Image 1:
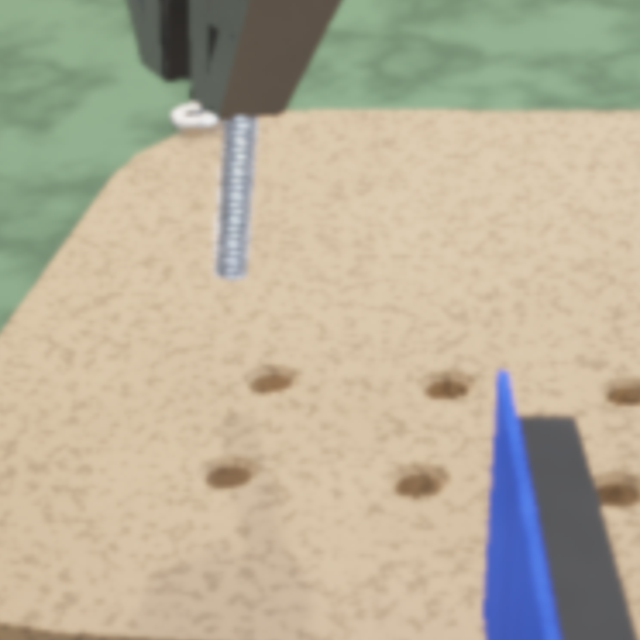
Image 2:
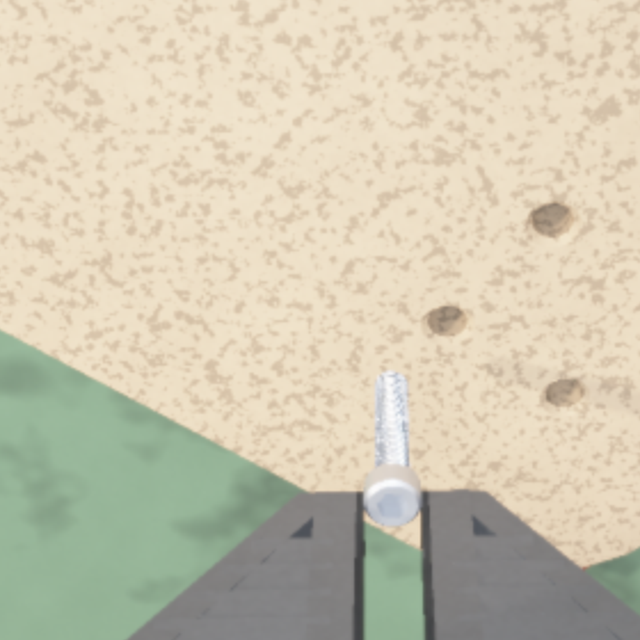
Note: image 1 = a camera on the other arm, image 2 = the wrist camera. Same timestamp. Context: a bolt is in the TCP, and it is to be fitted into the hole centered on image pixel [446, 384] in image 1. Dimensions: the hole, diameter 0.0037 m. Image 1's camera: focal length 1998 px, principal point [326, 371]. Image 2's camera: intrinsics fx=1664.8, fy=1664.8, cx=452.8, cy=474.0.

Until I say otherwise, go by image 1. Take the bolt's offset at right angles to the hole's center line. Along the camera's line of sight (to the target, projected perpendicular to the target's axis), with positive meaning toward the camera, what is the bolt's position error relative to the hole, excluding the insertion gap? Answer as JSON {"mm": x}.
{"mm": -7.8}

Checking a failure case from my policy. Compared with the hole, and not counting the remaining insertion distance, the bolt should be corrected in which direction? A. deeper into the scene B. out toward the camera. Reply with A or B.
B

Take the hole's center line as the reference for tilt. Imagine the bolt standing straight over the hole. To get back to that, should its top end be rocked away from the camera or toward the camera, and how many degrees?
Toward the camera, 4 degrees.

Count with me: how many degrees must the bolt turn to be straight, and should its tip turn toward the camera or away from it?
4 degrees, away from the camera.

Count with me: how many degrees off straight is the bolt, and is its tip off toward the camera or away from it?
4 degrees, toward the camera.

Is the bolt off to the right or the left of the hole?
It's off to the left.

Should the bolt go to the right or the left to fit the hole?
It should go to the right.

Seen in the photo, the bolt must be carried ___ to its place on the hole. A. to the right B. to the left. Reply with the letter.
A

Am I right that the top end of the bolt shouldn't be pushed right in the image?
Yes

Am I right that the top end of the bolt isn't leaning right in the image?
No

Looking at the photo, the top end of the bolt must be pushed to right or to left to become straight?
left
